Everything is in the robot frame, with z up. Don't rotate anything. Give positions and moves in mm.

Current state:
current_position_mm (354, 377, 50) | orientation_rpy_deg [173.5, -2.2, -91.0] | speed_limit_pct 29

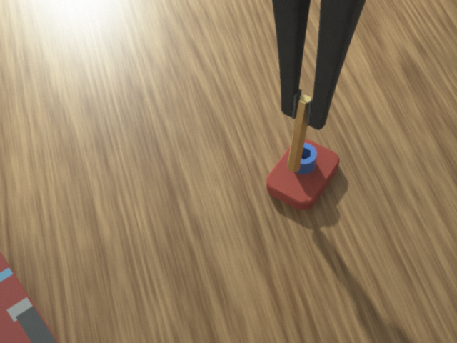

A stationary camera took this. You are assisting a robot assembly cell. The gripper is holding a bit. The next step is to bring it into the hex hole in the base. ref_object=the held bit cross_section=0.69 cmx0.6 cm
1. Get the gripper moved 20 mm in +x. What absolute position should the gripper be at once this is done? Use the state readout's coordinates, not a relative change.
(374, 377, 50)
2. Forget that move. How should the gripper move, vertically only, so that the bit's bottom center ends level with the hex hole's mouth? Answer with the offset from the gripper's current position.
(0, 0, -1)
